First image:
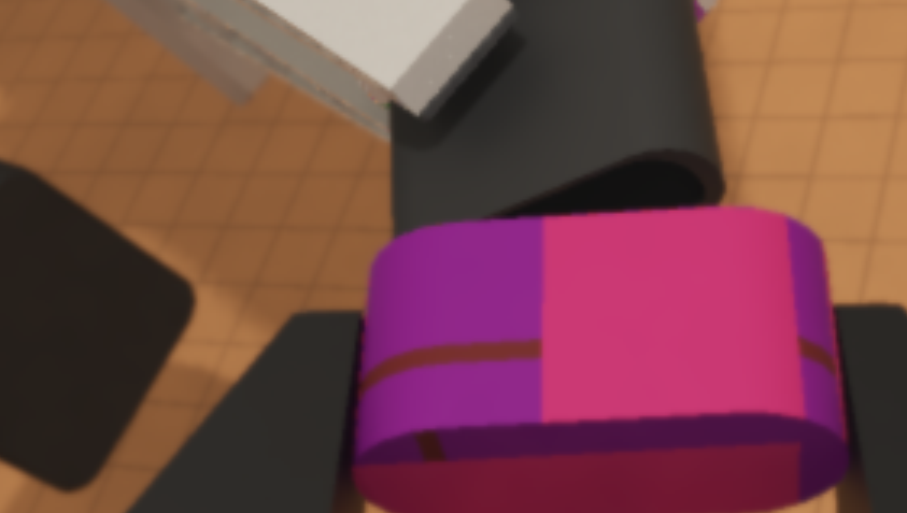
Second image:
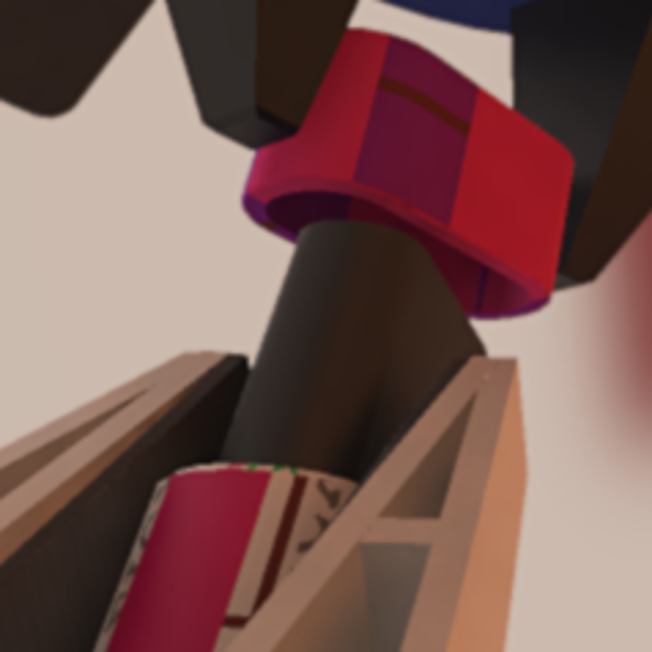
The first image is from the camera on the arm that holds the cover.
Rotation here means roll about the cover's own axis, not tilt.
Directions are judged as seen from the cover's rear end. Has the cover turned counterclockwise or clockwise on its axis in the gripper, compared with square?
Counterclockwise
